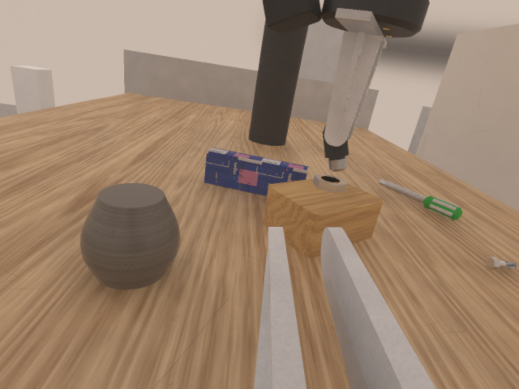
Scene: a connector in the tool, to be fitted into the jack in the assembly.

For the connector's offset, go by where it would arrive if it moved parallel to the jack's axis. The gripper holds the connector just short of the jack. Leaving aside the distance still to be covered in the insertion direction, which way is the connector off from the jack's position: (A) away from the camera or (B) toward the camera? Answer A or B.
A
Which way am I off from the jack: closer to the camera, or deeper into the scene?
Deeper into the scene.
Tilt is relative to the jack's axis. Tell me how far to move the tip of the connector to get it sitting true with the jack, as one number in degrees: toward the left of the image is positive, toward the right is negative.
19°
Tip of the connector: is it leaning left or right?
Right.
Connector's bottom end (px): (338, 170)
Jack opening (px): (330, 179)
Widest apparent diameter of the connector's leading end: 13 px
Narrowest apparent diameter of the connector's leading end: 2 px
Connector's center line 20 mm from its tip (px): (336, 149)
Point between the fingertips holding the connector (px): (336, 143)
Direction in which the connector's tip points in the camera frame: [0.15, 0.96, 0.21]
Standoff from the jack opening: 4 mm
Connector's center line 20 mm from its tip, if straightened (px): (343, 150)
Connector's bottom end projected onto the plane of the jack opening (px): (337, 174)
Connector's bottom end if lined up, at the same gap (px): (331, 175)
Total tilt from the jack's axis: 20 deg
